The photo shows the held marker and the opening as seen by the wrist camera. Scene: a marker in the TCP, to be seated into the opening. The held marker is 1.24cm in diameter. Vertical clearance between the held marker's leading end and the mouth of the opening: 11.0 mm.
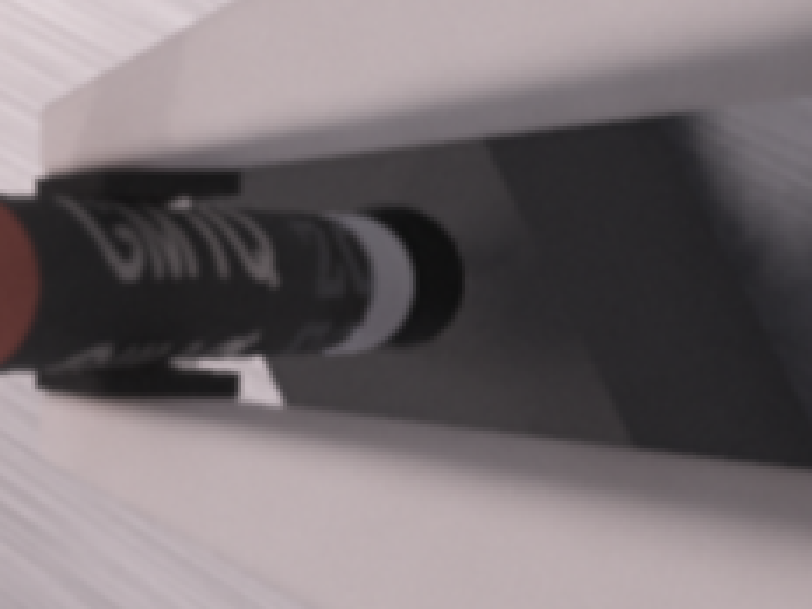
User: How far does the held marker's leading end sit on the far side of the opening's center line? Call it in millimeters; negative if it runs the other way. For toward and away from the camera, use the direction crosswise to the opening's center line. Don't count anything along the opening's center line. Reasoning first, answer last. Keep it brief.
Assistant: Leading end at (351, 283), opening at (395, 277)
Gap along the axis ≈ 11.0 mm
Pushed straight in, it lands at (404, 266)
Its miss has a component of 12.0 px towards the camera
Scale that way ≈ 9.72 px/mm
Offset = 12.0 / 9.72 = 1.2 mm
=> -1.2
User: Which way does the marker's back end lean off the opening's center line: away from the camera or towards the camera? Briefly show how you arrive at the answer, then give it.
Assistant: Leading end at (351, 283)
50 mm back along its center line: (91, 283)
If it were straight, that would be at (44, 383)
The difference has a component of 70.8 px towards the camera
At about 11.19 px/mm, that's 70.8 / 11.19 = 6.3 mm
Its back end leans asin(6.3 / 50) = 7° that way, so its leading end points away from the camera
=> towards
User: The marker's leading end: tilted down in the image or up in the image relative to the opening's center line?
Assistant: down
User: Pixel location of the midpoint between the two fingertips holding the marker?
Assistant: (99, 283)
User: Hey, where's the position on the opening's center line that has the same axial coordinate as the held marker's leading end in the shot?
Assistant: (342, 294)
